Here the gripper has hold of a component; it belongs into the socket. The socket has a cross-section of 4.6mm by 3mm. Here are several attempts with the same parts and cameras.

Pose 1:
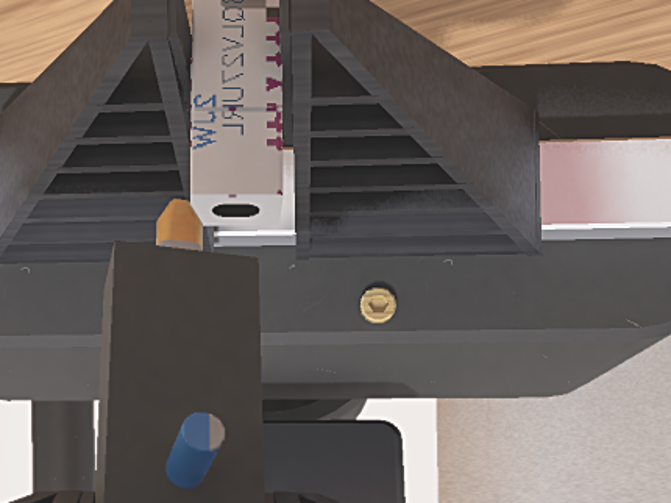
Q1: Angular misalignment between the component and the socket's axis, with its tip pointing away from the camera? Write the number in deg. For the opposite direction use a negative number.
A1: 13
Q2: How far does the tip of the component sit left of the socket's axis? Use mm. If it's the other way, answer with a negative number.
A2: 5.1
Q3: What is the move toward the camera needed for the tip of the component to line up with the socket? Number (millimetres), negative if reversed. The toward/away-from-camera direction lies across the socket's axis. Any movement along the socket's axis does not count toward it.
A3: -8.2
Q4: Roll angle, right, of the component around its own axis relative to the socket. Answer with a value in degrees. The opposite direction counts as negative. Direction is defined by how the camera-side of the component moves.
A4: 12
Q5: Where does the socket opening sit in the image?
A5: x=235, y=210
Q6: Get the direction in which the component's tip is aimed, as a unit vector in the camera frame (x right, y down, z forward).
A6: [0.00, -0.91, 0.42]

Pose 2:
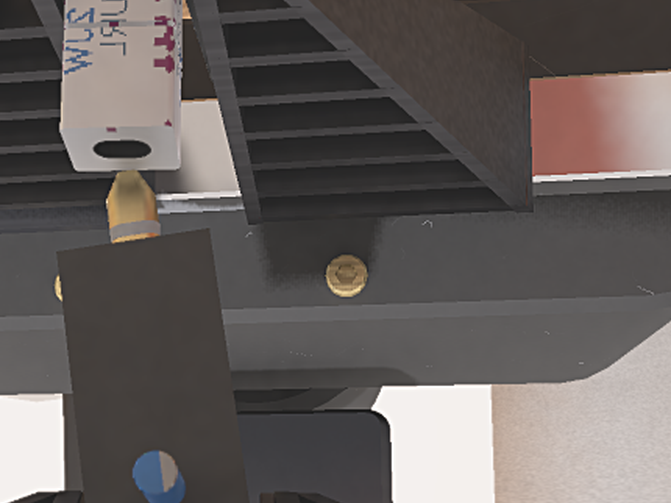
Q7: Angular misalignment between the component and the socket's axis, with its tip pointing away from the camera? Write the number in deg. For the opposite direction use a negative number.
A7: 1
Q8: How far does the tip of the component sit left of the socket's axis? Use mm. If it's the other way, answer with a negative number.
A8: -0.5
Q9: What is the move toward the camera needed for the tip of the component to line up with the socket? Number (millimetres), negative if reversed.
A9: 3.5
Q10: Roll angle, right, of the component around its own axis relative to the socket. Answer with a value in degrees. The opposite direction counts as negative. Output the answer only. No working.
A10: 0
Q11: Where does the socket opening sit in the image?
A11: x=122, y=149
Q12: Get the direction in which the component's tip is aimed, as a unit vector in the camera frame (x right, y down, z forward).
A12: [-0.13, -0.97, 0.21]

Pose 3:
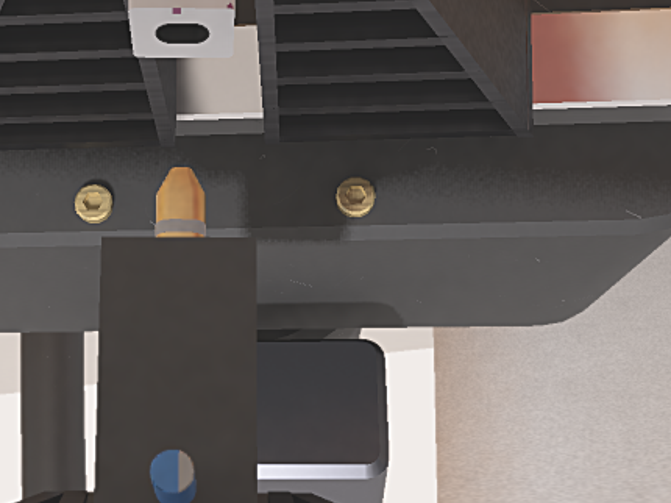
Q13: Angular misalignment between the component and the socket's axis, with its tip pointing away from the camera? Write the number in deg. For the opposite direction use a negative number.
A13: 0
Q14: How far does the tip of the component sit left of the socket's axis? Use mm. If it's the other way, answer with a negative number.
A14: -0.1
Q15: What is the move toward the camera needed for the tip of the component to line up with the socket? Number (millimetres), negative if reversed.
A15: -0.1
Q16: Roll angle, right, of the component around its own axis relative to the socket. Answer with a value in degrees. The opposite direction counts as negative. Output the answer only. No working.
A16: 0
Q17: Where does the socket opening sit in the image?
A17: x=182, y=33
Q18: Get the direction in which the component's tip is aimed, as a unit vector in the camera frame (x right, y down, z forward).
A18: [0.01, -0.98, 0.20]

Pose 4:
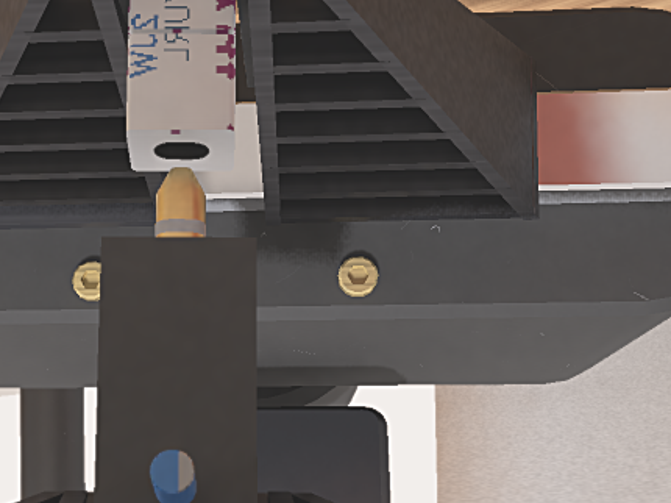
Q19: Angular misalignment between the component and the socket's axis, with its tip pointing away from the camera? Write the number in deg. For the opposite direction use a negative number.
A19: 0
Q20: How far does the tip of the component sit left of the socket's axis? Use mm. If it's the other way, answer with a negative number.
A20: 0.0
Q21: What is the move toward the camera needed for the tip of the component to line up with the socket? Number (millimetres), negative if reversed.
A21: 0.0
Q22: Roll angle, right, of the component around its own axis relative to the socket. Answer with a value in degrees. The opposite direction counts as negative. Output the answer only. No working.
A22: 0
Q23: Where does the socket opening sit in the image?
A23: x=181, y=151
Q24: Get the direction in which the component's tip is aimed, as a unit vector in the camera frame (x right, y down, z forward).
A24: [0.01, -0.98, 0.20]
